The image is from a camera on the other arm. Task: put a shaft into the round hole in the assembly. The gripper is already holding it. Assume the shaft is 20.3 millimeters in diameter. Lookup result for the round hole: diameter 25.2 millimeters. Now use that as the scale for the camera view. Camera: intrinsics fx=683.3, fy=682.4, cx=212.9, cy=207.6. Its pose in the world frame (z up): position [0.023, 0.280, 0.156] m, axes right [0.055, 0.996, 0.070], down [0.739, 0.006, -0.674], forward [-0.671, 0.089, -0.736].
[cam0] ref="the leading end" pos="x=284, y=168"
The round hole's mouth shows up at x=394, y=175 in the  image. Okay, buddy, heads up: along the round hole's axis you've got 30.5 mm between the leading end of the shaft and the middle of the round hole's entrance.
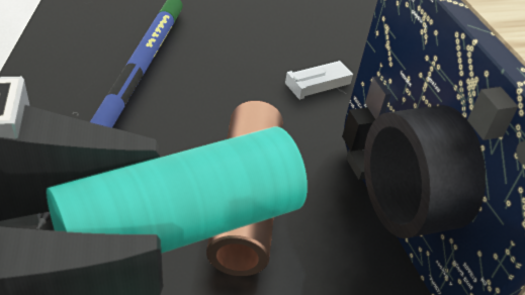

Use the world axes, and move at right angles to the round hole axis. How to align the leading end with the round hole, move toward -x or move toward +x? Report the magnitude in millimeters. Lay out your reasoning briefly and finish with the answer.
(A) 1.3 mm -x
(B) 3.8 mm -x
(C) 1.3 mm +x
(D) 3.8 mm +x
Move toward the bottom of the picture ≈ 6.0 mm, along [0.72, 0.17, -0.67]
Move away from the viewer ≈ 4.6 mm, along [-0.65, -0.15, -0.74]
x: 6.0 × 0.72 + 4.6 × -0.65 = 1.3 mm
Answer: C
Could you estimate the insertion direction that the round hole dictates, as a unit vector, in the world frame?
[-0.23, 0.97, 0.00]
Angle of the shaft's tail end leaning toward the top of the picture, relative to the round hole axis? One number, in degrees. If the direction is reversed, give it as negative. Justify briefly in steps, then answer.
Leading end at x=284, y=168
50 mm back along its center line: x=79, y=229
If it were straight, that would be at x=70, y=202
The difference has a component of 28.3 px toward the bottom of the picture
At about 4.65 px/mm, that's 28.3 / 4.65 = 6.1 mm
Its tail end leans asin(6.1 / 50) = 7° that way, so its leading end points toward the top of the picture
Answer: -7
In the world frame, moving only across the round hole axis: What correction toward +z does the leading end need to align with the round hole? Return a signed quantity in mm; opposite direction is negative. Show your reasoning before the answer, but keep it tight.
Move toward the bottom of the picture ≈ 6.0 mm, along [0.72, 0.17, -0.67]
Move away from the viewer ≈ 4.6 mm, along [-0.65, -0.15, -0.74]
z: 6.0 × -0.67 + 4.6 × -0.74 = -7.4 mm
Answer: -7.4
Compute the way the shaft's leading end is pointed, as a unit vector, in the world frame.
[-0.38, 0.93, 0.01]
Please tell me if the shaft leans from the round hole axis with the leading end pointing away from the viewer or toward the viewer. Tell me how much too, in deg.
away, 6 deg
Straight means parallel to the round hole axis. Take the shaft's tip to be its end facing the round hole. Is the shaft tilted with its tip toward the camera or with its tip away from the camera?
It's tilted 6° with its tip away from the camera.
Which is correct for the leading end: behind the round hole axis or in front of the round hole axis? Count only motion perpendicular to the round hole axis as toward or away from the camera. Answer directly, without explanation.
in front
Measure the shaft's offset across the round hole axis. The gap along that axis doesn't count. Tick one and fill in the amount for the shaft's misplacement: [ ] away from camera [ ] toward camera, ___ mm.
Toward camera, 4.6 mm
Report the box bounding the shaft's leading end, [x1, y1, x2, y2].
[263, 126, 306, 209]
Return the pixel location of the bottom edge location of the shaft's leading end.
x=295, y=209
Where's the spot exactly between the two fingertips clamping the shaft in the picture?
x=161, y=214
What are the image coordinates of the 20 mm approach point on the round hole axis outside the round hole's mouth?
x=321, y=188
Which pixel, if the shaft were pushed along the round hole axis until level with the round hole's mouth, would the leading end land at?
x=399, y=150
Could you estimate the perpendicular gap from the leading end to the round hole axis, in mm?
7.6 mm
